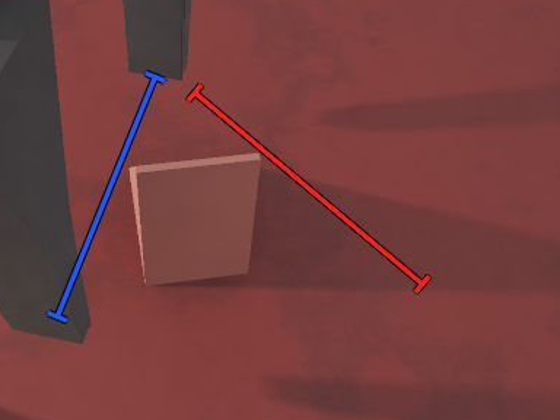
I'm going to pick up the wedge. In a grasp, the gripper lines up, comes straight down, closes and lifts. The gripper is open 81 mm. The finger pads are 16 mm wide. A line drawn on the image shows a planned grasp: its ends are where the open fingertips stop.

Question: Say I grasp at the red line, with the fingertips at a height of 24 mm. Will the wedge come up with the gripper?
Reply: No.
